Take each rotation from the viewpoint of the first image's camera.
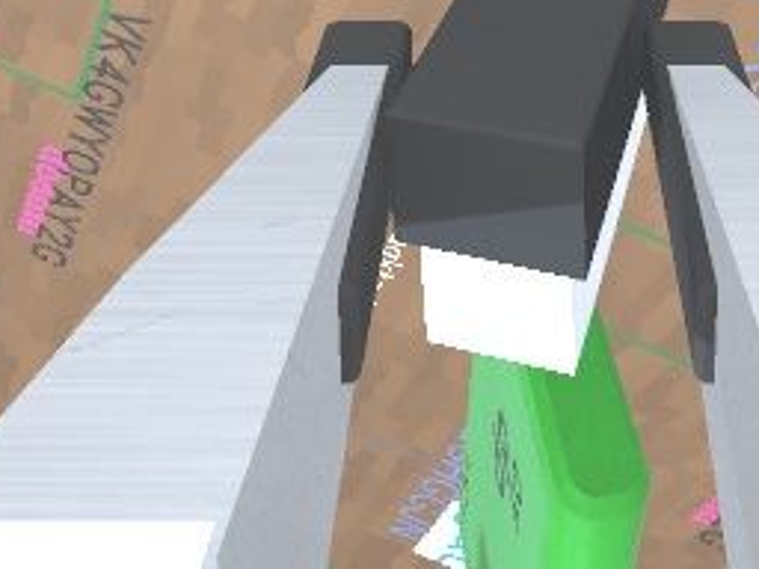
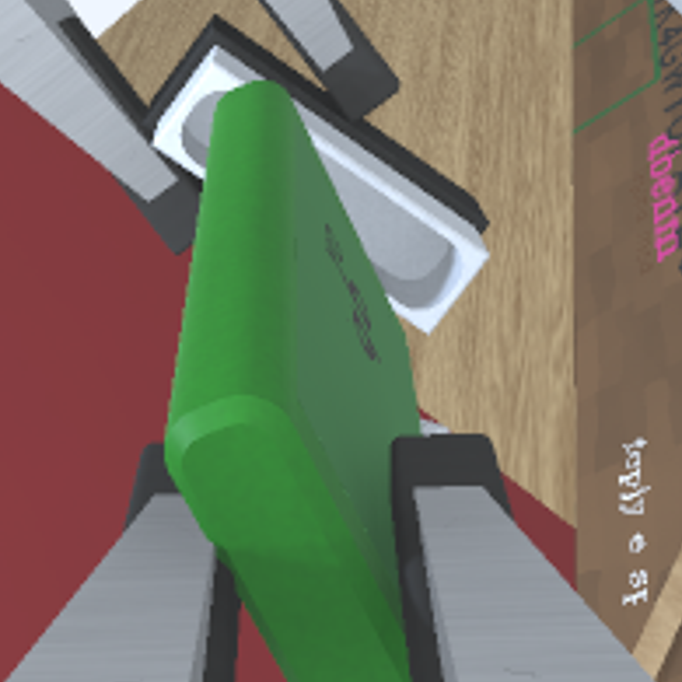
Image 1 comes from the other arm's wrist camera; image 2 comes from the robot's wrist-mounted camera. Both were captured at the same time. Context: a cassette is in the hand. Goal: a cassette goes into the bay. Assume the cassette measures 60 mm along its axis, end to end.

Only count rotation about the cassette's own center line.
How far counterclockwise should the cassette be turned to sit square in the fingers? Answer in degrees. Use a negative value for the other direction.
+23

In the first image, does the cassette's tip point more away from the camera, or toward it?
Toward

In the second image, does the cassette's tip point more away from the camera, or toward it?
Away

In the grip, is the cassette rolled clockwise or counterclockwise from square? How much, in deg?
Clockwise, 23°
